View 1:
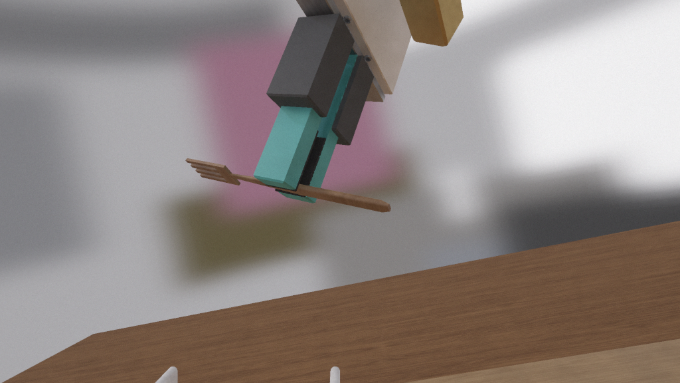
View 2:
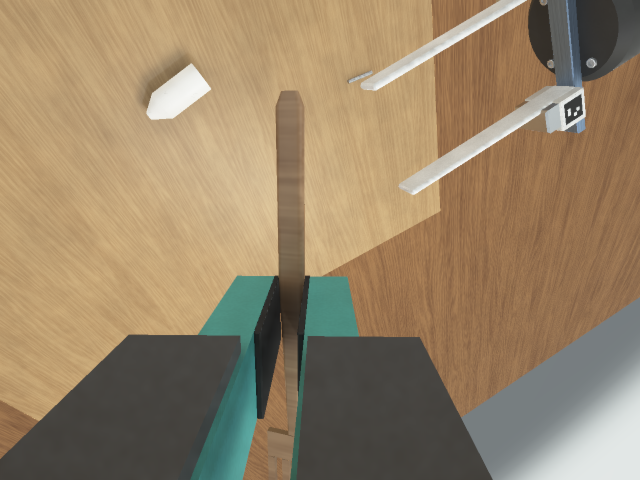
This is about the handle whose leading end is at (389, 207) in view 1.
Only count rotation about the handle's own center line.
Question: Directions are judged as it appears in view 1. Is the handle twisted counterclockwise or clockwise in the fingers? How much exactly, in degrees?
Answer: 16.0° clockwise
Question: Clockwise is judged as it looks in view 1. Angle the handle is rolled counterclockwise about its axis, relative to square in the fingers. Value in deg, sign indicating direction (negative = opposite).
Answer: -16.0
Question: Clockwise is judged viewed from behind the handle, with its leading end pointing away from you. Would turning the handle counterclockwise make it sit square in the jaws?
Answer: no
